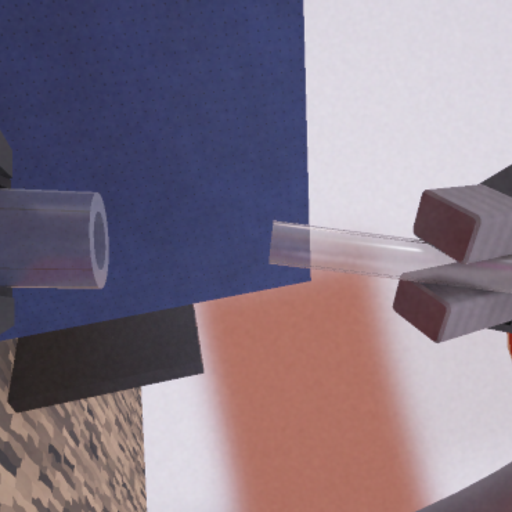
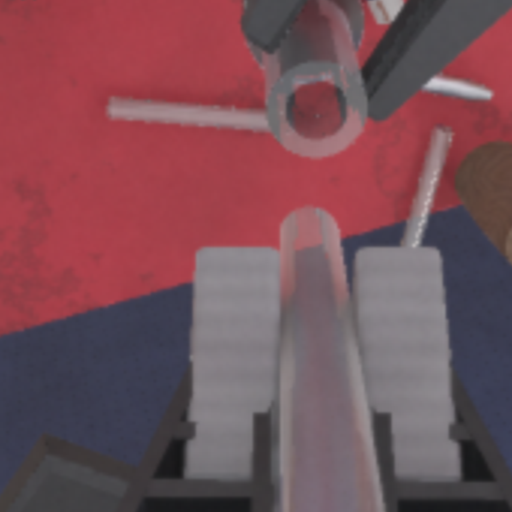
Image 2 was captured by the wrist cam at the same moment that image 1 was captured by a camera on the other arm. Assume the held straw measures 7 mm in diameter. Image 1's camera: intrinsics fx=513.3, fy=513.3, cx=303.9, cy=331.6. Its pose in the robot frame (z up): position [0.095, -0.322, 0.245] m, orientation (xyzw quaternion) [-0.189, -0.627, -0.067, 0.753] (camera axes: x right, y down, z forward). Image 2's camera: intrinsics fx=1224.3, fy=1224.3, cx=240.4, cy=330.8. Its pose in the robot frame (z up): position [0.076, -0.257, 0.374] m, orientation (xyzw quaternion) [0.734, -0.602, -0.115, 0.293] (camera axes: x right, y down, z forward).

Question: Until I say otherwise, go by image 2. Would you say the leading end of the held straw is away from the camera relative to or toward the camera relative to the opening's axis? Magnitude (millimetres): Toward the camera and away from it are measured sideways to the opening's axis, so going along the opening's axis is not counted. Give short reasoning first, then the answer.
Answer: Image 2: leading end at x=309, y=235, opening at x=316, y=110
Image 1: leading end at x=271, y=242, opening at x=99, y=241
Let g be the gap along the axis, d the offset away from image 2's camera, and s the offset to the right in image 2
s ≈ -3.0 mm
In image 2 it looks 14.1 mm out along the axis: 0.36 g + 0.93 d + 0.02 s = 14.1
In image 1 it looks 26.1 mm out along the axis: 0.98 g + 0.15 d - 0.1 s = 26.1
Solving: g = 25.5 mm, d = 5.4 mm
Final answer: Away, 5.4 mm

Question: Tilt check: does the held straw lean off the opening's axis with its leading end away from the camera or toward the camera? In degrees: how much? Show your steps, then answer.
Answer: Leading end at x=309, y=235
50 mm back along its center line: x=324, y=417
If it were straight, that would be at x=338, y=508
The difference has a component of 86.4 px toward the camera
At about 9.9 px/mm, that's 86.4 / 9.9 = 8.7 mm
Its back end leans asin(8.7 / 50) = 10° that way, so its leading end points away from the camera
Final answer: Away, 10 degrees

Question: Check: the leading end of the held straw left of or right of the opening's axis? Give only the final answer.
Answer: Left
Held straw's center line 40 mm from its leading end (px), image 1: x=508, y=271
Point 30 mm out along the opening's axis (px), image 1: x=306, y=246
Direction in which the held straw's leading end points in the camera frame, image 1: [-0.99, -0.11, -0.06]
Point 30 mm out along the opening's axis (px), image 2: x=331, y=207
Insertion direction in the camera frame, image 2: [0.00, -0.52, 0.86]
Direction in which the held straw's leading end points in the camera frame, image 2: [0.03, -0.36, 0.93]
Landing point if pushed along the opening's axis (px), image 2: x=299, y=151
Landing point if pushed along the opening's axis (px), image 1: x=107, y=238

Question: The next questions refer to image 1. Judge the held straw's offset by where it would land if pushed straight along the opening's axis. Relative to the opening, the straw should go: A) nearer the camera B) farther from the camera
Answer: A

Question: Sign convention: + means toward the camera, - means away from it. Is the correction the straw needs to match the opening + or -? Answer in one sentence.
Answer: The correction is +.
